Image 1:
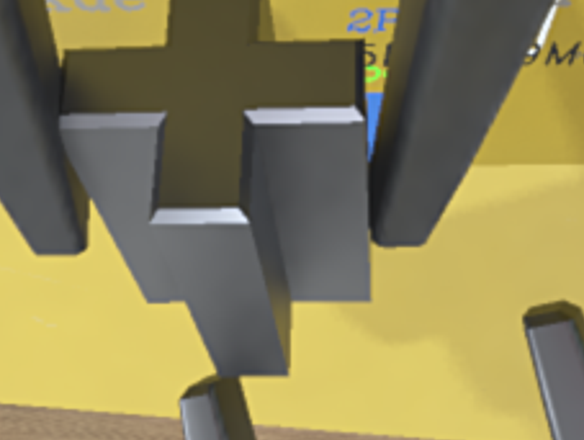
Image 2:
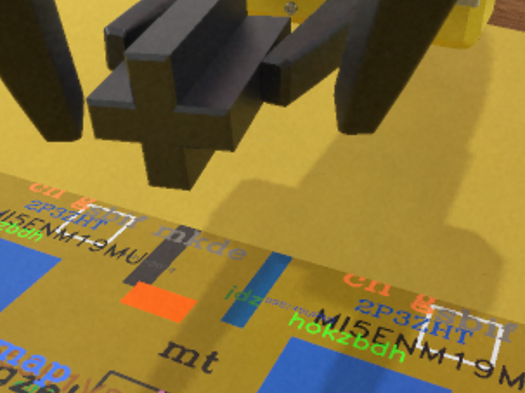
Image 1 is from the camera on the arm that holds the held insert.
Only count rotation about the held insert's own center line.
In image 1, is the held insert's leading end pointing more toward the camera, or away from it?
Away
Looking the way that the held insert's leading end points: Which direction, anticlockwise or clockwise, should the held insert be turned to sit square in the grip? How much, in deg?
Anticlockwise, 4 degrees
